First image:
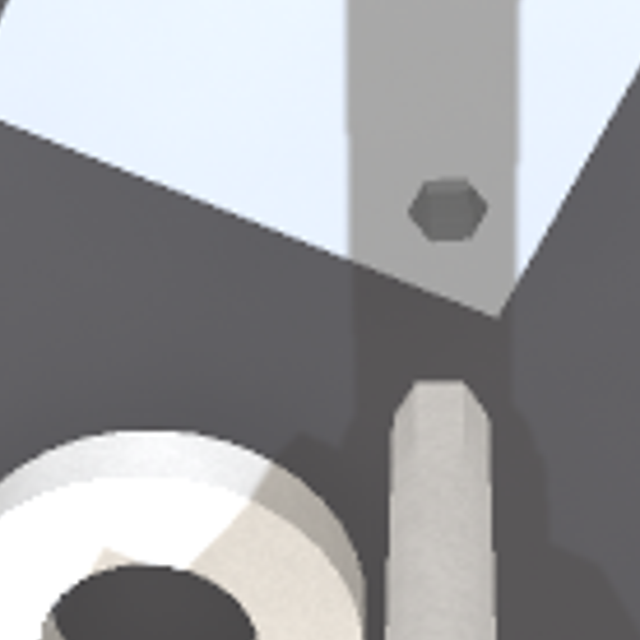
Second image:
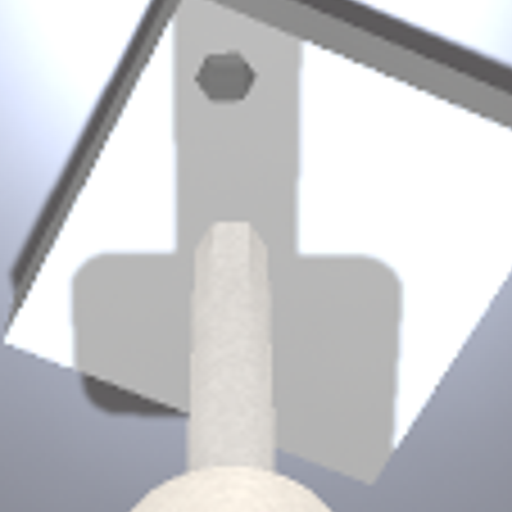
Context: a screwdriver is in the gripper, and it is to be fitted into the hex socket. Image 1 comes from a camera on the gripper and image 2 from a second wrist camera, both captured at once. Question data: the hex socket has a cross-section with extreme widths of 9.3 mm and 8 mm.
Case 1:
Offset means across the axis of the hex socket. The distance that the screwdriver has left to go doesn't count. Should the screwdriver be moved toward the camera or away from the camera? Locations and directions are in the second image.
toward the camera
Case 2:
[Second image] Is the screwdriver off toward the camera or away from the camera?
away from the camera
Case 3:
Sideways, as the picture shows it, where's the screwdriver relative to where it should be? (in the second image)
Too far right
